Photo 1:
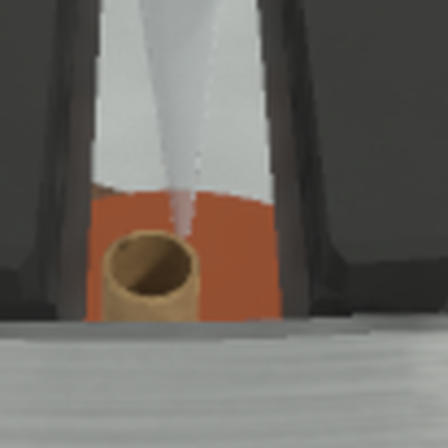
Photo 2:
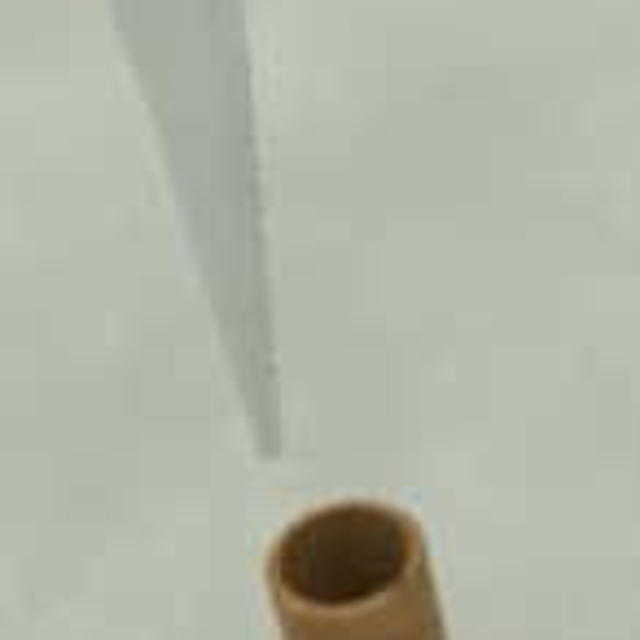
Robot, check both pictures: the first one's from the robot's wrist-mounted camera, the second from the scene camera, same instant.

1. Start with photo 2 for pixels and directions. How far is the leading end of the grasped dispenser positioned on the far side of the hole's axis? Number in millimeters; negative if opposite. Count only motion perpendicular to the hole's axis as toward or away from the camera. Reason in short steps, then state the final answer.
Photo 2: tip at (270, 450), hole at (344, 555)
Photo 1: tip at (182, 230), hole at (151, 265)
Let g be the gap along the axis, d the offset away from photo 2's camera, and s the offset to the right in photo 2
s ≈ -3.8 mm
In photo 2 it looks 9.8 mm out along the axis: 0.7 g + 0.71 d + 0.01 s = 9.8
In photo 1 it looks 4.8 mm out along the axis: 0.6 g - 0.79 d - 0.06 s = 4.8
Solving: g = 11.3 mm, d = 2.8 mm
Answer: 2.8
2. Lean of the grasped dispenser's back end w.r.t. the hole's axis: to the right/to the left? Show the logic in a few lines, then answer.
Tip at (270, 450)
30 mm back along its center line: (211, 166)
If it were straight, that would be at (197, 171)
The difference has a component of 15.4 px to the right
At about 13.31 px/mm, that's 15.4 / 13.31 = 1.2 mm
Its back end leans asin(1.2 / 30) = 2° that way, so its tip points to the left
Answer: Right
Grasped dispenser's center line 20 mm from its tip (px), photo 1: (181, 132)
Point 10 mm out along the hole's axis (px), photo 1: (152, 221)
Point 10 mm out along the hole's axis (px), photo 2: (323, 472)
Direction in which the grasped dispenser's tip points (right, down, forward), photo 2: [0.07, 0.79, 0.61]
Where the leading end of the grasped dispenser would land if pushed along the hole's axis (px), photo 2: (295, 544)
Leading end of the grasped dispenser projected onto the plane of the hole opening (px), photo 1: (180, 279)
